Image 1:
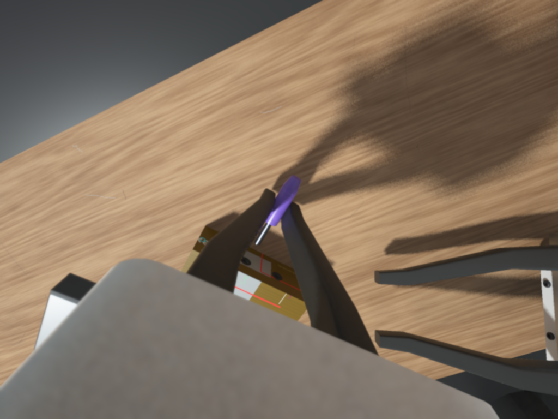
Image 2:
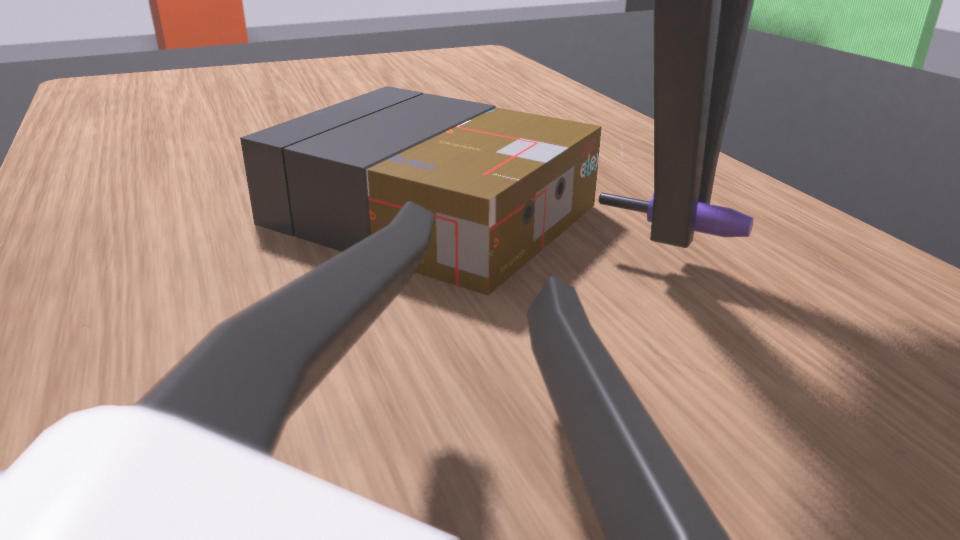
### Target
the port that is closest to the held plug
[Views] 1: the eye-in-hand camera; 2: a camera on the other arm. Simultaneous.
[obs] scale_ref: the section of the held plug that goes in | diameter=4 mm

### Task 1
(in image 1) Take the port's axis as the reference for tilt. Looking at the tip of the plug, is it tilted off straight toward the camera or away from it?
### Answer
Away
